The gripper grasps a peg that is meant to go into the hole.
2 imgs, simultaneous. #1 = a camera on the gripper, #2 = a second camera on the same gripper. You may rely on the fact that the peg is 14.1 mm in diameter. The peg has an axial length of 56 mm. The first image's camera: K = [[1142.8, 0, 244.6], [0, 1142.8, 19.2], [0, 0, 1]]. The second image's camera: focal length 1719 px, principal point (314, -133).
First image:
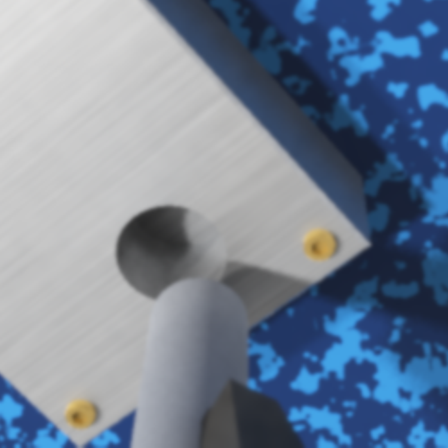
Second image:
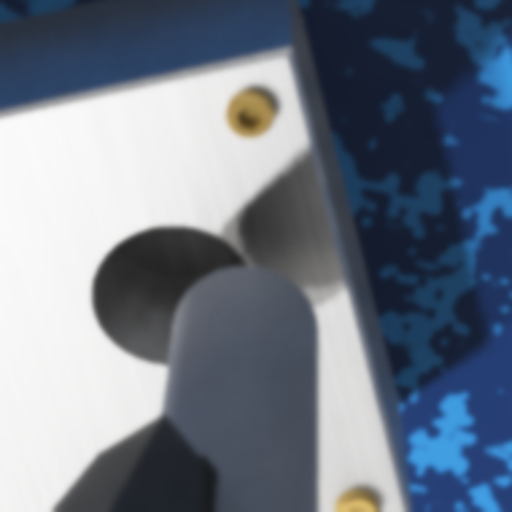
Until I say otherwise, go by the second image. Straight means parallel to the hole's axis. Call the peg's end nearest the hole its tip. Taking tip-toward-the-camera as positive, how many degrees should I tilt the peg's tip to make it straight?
3 degrees
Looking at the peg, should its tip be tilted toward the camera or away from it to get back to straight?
toward
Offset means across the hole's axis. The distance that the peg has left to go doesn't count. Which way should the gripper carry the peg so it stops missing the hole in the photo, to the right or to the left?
It should carry it to the left.
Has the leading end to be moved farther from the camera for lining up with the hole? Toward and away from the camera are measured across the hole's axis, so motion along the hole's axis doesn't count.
Yes
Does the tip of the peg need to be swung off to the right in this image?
No.
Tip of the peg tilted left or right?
Right
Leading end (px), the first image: (199, 321)
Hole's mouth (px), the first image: (171, 254)
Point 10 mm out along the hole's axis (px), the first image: (164, 292)
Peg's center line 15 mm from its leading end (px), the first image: (194, 382)
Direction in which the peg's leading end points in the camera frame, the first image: [0.00, -0.28, 0.96]
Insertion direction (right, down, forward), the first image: [0.03, -0.34, 0.94]
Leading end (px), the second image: (246, 331)
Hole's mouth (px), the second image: (173, 296)
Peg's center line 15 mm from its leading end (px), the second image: (239, 422)
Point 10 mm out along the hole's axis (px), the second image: (168, 355)
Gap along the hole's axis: 0.0084 m
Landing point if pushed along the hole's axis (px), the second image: (246, 282)
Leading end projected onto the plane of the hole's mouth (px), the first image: (203, 289)
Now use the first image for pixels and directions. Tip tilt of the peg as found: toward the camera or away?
As found, the tip is tilted 4° away from the camera.
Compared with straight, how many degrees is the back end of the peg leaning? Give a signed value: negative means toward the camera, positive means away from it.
-4°
